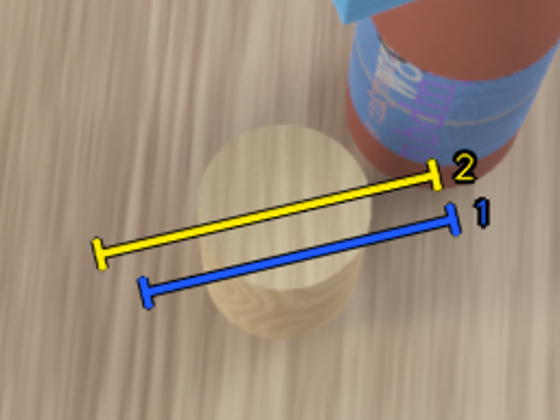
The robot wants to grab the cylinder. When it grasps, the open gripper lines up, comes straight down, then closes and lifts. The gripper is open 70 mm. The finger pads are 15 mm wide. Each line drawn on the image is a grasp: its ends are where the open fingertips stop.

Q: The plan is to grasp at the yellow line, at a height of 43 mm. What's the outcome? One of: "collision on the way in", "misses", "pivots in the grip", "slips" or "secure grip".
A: misses
